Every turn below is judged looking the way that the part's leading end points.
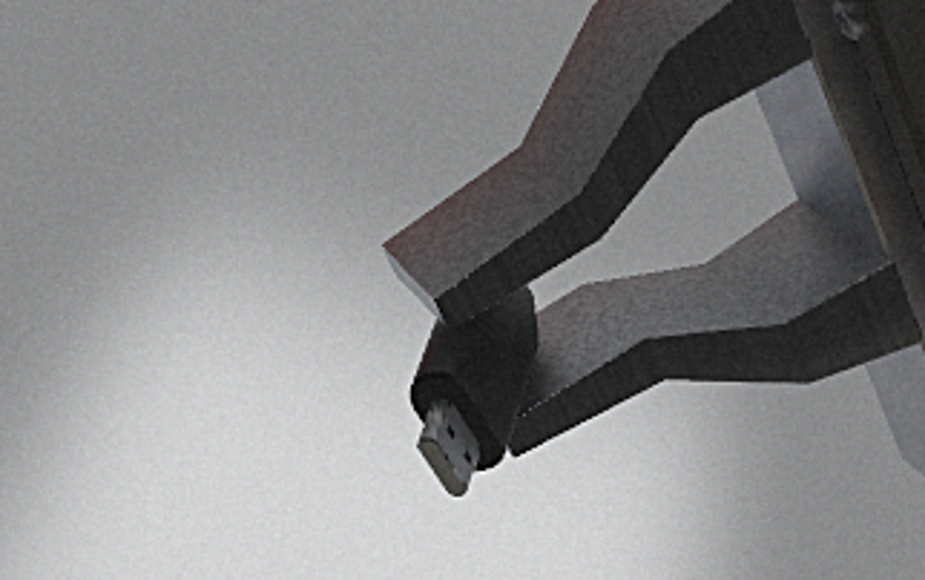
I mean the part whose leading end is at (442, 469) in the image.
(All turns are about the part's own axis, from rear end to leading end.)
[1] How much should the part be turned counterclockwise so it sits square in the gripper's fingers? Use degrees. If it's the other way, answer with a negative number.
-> 6
